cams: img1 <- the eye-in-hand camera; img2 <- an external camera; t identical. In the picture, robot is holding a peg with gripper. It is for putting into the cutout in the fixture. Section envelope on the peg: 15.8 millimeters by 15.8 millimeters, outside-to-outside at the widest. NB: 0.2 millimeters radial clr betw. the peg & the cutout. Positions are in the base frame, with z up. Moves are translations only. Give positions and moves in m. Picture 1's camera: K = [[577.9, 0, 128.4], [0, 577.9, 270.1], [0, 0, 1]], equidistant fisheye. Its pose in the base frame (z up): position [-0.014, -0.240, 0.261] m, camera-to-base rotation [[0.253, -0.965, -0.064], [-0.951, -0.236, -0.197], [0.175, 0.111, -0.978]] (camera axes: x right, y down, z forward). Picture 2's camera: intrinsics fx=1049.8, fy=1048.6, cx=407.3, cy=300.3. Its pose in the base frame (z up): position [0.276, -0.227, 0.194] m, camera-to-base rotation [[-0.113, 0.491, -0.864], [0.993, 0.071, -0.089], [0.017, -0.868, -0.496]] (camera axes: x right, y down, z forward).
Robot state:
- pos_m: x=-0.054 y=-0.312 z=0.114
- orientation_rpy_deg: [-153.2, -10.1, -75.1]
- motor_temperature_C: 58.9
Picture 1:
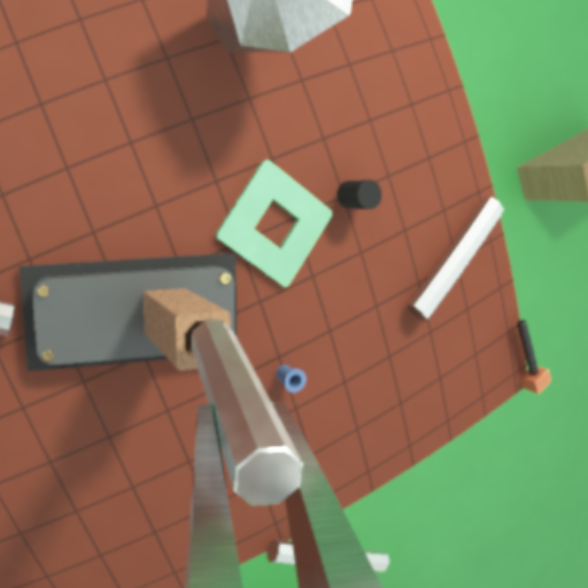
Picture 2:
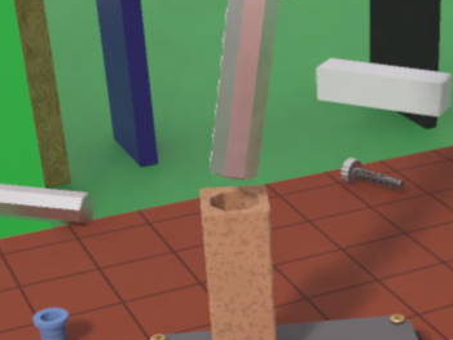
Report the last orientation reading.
[-153.2, -10.1, -75.1]
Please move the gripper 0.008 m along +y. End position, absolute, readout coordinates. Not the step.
x=-0.054 y=-0.304 z=0.114
